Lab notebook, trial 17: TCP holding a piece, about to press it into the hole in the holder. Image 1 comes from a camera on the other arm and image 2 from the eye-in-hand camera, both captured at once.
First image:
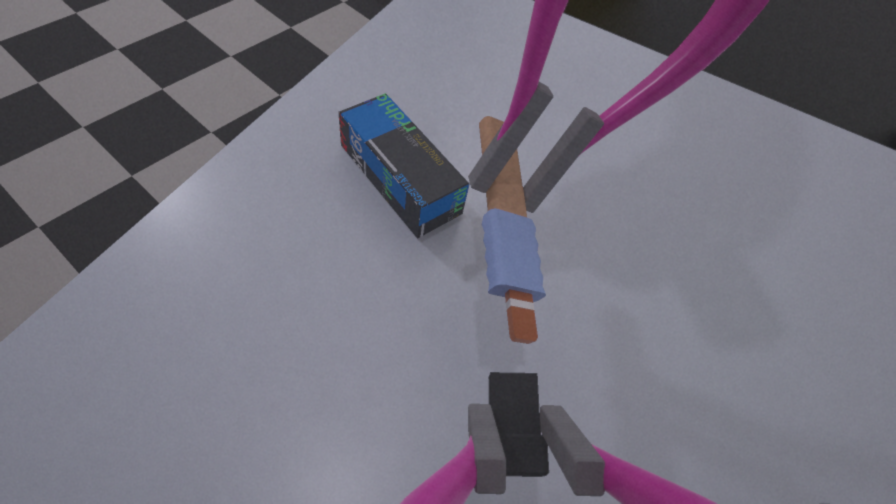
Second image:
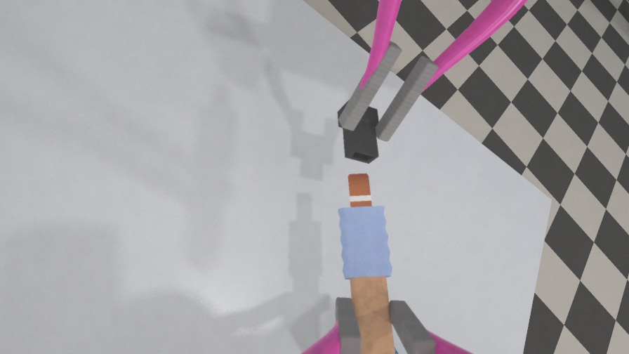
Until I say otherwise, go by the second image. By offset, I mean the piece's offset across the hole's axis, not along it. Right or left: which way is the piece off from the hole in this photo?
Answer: It's off to the left.
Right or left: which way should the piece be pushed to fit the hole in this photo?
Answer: It should be pushed to the right.
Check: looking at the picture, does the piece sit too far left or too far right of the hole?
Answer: Too far left
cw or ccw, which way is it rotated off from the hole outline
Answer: ccw
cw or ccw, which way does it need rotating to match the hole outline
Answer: cw
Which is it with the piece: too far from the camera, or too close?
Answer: Too close to the camera, 3 mm.
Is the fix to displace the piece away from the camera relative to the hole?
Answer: Yes
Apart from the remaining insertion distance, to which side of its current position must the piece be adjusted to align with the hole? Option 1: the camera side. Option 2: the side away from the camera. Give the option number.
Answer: 2
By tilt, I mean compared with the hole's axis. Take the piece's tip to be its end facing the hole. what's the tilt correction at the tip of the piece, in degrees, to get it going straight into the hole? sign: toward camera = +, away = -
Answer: -6°
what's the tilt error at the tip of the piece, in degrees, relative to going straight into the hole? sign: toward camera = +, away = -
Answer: +6°
